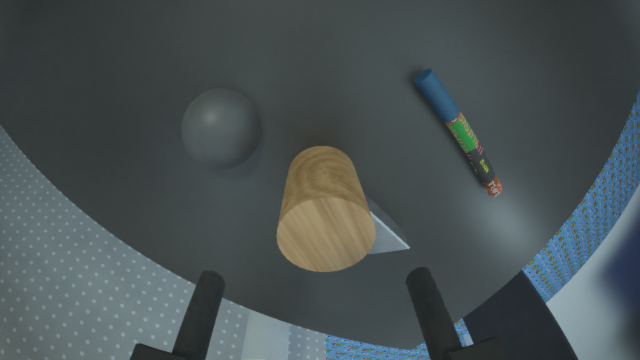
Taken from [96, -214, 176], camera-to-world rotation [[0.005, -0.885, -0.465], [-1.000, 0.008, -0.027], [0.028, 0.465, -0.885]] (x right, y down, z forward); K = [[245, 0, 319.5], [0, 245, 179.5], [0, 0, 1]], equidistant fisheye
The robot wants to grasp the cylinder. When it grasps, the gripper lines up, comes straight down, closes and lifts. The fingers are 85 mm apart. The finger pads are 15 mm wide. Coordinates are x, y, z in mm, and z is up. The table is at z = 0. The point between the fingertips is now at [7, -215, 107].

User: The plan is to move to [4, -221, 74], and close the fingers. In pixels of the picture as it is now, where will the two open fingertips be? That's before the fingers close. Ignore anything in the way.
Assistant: [251, 240] and [399, 236]

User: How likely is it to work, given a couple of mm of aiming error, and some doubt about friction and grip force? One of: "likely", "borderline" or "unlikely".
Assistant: borderline

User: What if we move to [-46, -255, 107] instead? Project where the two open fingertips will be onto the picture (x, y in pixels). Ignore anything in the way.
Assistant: [312, 335] and [441, 320]

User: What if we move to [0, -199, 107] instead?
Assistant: [200, 287] and [372, 290]

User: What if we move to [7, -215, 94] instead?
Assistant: [231, 261] and [399, 259]

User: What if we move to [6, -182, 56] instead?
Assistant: [200, 217] and [329, 218]
